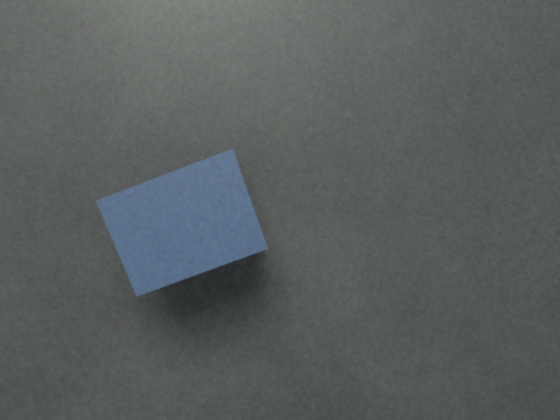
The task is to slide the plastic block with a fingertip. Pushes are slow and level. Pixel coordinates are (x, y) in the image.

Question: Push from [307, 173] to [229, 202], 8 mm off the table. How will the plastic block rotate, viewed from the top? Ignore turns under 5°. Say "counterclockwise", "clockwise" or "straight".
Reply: straight
